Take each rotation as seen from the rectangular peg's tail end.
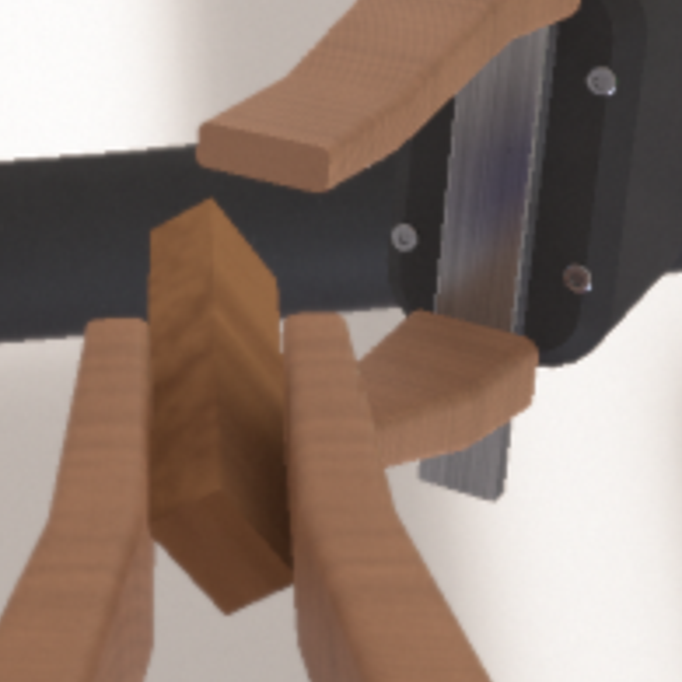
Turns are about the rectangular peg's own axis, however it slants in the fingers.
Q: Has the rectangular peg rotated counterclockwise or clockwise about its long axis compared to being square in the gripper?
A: counterclockwise
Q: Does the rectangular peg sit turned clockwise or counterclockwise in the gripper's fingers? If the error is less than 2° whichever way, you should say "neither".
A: counterclockwise
